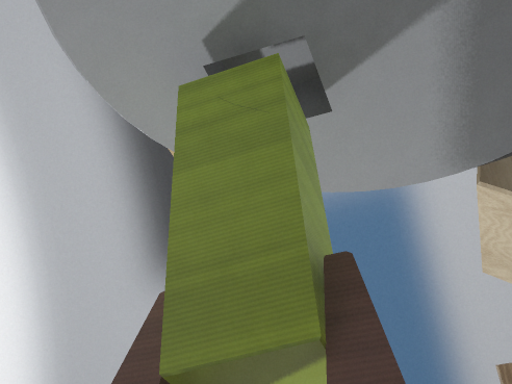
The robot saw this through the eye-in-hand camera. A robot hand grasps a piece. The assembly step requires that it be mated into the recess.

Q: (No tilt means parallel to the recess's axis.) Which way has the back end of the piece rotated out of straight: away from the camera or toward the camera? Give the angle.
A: Toward the camera, 2°
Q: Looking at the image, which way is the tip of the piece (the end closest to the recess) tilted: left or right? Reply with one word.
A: left
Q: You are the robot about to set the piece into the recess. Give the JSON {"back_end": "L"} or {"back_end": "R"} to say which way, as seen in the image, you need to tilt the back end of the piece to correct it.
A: {"back_end": "L"}
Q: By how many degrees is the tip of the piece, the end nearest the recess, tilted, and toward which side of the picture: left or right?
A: 3° to the left
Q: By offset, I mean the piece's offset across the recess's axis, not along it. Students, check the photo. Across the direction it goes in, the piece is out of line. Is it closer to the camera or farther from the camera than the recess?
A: Closer
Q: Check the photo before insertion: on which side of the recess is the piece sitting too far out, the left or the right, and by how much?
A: The left, 3.9 mm
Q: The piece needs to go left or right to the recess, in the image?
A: Right
